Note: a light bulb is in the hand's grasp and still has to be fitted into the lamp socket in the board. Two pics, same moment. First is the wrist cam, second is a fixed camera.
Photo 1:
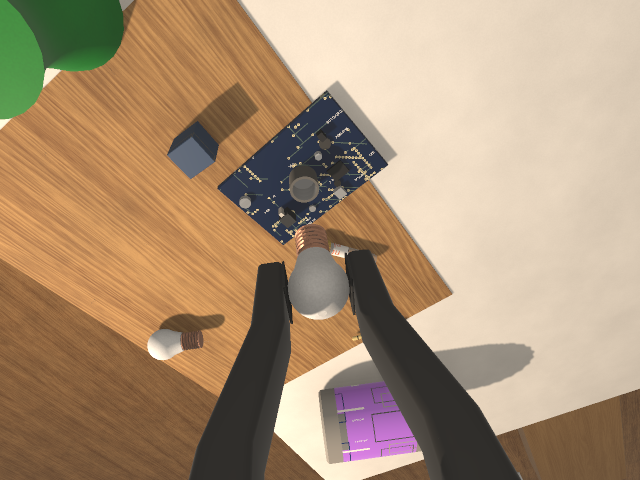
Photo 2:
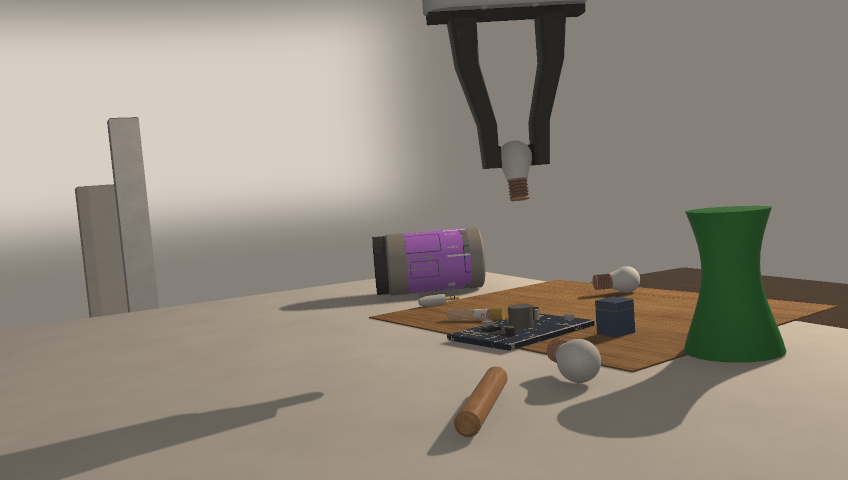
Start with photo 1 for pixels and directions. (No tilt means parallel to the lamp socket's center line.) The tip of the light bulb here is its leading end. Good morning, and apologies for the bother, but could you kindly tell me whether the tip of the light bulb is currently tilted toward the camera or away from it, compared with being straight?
Toward

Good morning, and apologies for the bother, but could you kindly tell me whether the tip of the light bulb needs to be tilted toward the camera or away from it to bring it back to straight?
Away

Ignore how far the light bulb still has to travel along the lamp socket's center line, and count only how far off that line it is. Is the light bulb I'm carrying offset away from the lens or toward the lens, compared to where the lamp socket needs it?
It's offset toward the lens.

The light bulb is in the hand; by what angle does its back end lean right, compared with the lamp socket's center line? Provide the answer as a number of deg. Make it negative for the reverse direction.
+1
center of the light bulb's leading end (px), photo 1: (310, 234)
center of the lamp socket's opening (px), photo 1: (304, 189)
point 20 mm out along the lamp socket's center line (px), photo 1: (306, 207)
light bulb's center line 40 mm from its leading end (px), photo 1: (322, 311)
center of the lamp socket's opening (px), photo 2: (520, 306)
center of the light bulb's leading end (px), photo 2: (519, 199)
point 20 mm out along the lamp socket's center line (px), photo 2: (518, 278)
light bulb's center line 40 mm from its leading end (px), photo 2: (513, 142)
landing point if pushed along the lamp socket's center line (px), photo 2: (527, 311)
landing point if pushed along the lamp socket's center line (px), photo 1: (299, 157)

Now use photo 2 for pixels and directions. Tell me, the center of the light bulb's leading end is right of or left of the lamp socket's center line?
right
